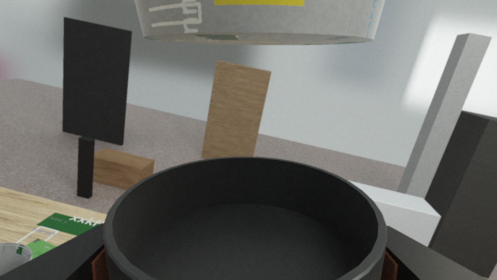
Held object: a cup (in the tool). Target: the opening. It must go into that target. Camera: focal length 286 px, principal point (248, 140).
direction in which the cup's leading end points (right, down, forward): [-0.01, 0.96, 0.28]
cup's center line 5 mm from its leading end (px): (257, 18)
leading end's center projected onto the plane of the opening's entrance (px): (254, 191)

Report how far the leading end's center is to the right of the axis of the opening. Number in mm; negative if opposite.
2.3
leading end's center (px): (257, 41)

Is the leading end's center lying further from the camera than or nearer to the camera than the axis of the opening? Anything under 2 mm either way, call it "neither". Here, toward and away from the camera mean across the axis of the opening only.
further

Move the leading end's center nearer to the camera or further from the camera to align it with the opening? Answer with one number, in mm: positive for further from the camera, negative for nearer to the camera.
-4.6
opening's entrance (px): (245, 199)

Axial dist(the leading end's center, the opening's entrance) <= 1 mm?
no
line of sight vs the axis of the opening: 62°
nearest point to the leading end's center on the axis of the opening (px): (247, 39)
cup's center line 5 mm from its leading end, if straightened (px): (257, 18)
